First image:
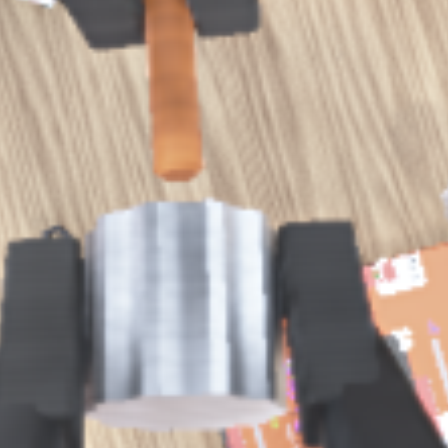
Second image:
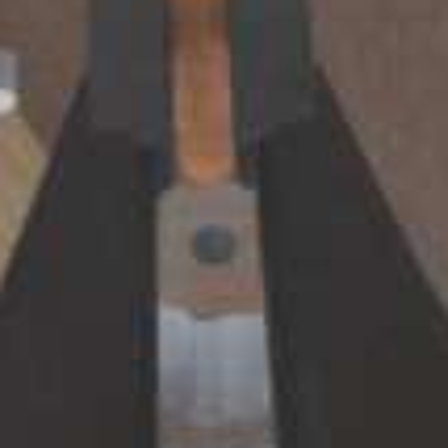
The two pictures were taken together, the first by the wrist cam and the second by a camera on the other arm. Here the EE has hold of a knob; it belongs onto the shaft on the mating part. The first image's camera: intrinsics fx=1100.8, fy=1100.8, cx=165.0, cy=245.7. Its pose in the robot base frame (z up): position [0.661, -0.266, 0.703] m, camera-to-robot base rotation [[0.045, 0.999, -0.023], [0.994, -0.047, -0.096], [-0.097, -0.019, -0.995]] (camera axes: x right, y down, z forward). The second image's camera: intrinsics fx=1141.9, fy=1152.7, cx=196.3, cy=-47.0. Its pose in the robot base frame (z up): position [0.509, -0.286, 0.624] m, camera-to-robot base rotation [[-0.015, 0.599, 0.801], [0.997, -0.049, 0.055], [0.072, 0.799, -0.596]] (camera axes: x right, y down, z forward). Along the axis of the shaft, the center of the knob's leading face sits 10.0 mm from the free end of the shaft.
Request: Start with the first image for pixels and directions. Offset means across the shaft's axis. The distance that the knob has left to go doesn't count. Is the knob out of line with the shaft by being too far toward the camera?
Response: Yes
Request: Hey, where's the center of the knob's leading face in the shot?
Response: (181, 235)
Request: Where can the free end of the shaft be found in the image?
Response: (178, 175)
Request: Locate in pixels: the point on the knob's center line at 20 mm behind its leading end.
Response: (185, 390)
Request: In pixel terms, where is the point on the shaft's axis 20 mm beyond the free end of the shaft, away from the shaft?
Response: (188, 320)
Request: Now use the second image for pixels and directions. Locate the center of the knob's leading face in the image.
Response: (214, 246)
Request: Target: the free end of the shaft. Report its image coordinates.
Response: (207, 168)
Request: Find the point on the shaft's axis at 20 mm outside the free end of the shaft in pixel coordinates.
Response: (213, 265)
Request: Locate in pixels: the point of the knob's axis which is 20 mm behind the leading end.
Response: (215, 339)
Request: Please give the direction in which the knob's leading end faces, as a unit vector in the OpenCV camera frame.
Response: [-0.01, -0.82, -0.58]
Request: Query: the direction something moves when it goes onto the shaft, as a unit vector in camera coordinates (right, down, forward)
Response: [-0.05, -0.80, -0.60]
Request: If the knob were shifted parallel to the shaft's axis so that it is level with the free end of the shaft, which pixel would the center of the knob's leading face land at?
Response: (211, 195)
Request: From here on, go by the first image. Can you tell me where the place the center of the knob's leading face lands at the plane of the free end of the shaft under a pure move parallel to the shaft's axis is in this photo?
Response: (177, 162)
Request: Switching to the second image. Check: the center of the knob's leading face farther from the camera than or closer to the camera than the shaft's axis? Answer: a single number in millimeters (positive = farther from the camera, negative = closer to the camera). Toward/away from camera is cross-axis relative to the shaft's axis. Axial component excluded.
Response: -4.7
